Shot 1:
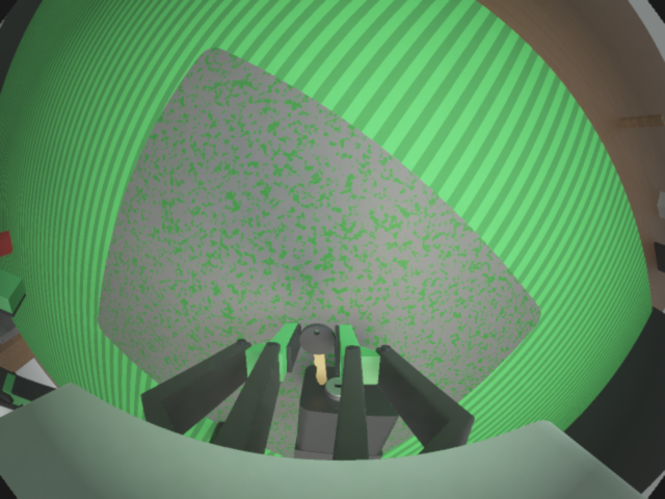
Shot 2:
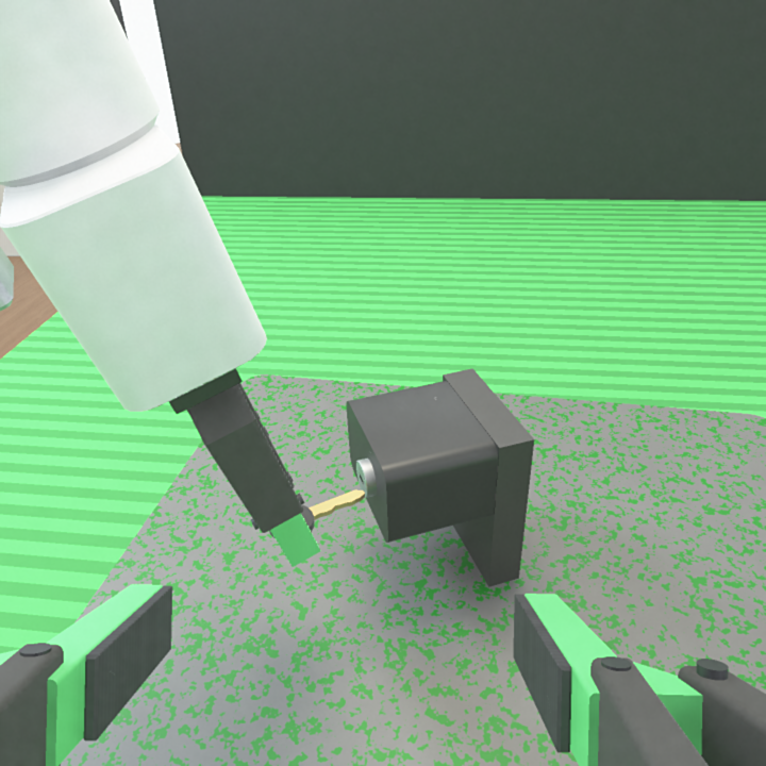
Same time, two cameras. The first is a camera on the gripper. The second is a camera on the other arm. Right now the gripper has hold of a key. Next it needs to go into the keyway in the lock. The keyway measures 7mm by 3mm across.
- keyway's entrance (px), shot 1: (339, 386)
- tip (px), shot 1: (322, 383)
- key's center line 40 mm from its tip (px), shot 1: (317, 336)
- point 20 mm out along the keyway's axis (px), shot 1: (343, 365)
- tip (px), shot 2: (363, 493)
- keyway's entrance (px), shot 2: (361, 479)
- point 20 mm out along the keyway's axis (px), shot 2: (322, 488)
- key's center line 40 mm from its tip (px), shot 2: (287, 523)
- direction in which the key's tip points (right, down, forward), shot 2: [0.88, -0.28, 0.38]
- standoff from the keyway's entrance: 0.0023 m
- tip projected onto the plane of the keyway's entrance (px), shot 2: (368, 492)
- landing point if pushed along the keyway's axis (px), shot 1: (321, 385)

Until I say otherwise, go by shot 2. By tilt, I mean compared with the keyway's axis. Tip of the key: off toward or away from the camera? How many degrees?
Away, 7°

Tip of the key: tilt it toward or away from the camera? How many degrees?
Toward, 7°

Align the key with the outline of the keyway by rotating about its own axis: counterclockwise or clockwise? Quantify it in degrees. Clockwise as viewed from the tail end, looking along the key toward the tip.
Hard to tell from this view: probably between 11° clockwise and 19° counterclockwise. I'd look again from closer, or from another side.

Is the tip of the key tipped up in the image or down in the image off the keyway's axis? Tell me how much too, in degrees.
up, 7°

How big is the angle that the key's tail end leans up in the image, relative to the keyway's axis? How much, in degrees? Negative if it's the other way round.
-7

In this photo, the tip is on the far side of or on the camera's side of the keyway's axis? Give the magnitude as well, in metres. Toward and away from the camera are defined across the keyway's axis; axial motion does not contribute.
camera's side, 0.0100 m

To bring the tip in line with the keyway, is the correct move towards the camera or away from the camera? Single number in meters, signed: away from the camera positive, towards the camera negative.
0.0100
